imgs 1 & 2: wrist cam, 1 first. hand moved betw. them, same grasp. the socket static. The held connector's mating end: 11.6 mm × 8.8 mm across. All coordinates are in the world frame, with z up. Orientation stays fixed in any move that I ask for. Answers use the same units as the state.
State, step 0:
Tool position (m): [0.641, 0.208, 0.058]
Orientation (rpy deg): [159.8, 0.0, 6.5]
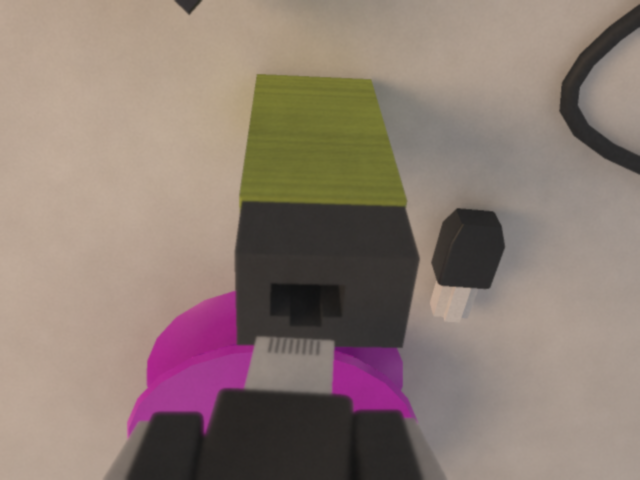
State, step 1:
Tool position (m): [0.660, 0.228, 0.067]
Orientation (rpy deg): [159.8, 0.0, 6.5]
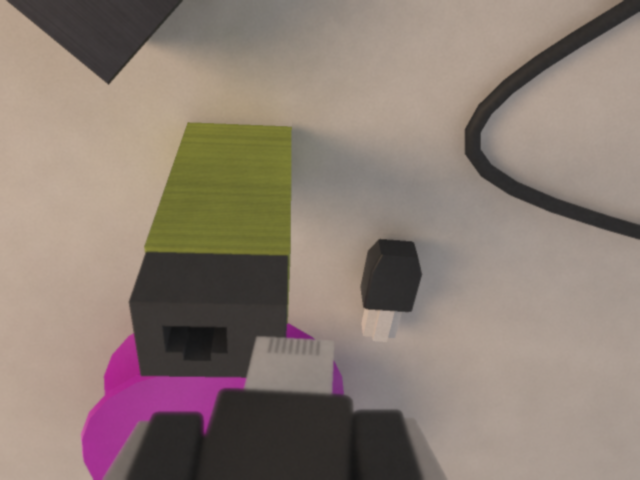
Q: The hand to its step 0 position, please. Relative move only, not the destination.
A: [-0.019, -0.020, -0.009]
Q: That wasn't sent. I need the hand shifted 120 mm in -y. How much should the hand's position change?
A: [0.000, -0.120, 0.000]
